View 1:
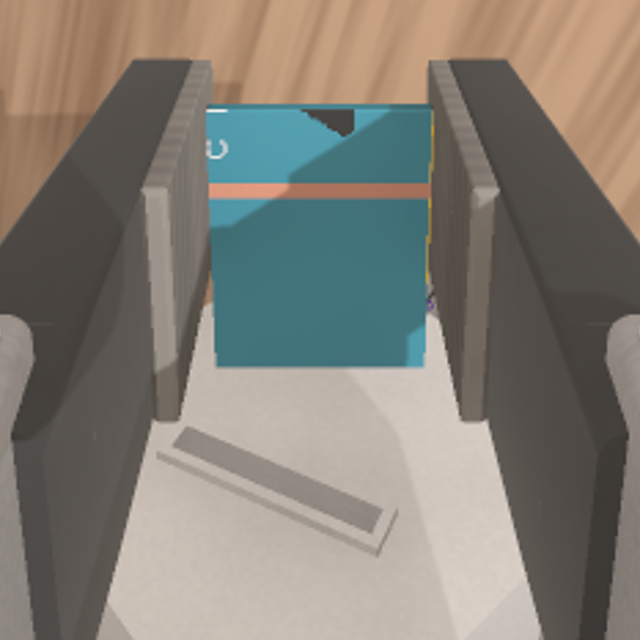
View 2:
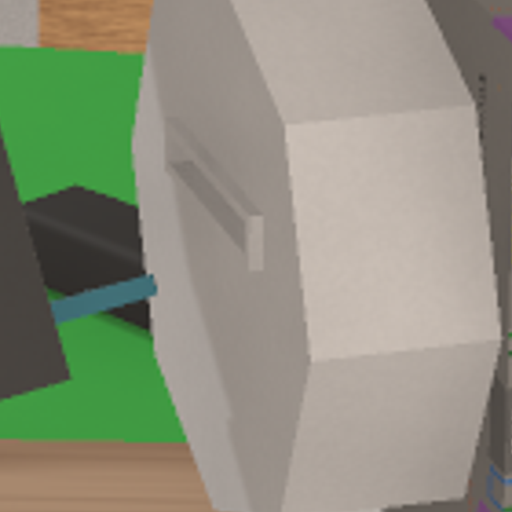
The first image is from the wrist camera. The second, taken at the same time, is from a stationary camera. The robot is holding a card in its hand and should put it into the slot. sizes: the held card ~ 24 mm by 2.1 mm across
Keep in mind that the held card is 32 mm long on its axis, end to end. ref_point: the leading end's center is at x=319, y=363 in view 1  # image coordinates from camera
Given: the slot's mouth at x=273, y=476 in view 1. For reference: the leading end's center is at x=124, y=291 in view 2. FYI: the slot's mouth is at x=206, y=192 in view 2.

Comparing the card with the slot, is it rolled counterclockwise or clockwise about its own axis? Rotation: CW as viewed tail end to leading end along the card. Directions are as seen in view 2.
Counterclockwise

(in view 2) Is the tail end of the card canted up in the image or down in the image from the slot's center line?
Down

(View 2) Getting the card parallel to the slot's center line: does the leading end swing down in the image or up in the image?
Down

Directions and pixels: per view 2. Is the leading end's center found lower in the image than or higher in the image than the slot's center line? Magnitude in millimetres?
Lower, 8.9 mm

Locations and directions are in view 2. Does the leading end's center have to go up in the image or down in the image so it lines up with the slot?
Up

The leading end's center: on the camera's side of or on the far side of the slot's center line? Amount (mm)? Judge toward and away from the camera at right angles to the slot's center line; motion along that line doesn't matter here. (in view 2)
Far side, 4.7 mm

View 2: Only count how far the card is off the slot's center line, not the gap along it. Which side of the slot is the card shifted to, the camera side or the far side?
The far side, 4.7 mm.

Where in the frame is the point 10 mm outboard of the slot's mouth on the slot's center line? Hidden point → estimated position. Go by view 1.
x=271, y=412

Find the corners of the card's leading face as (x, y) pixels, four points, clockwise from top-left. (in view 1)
x=217, y=358, x=422, y=358, x=424, y=369, x=215, y=369

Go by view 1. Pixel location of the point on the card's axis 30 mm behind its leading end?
x=319, y=124

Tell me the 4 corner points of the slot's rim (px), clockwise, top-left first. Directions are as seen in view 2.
x=168, y=133, x=245, y=223, x=245, y=255, x=168, y=163

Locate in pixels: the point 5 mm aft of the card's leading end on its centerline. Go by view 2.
x=78, y=305

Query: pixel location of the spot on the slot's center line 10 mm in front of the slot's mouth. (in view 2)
x=109, y=203

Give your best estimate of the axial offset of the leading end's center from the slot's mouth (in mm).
8.2 mm

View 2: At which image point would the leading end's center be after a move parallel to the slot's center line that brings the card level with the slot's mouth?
x=203, y=282

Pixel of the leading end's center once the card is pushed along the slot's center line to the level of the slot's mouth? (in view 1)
x=319, y=414

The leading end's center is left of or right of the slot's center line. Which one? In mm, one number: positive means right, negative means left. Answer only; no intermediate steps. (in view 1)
+5.4

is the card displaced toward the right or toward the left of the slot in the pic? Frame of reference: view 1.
toward the right
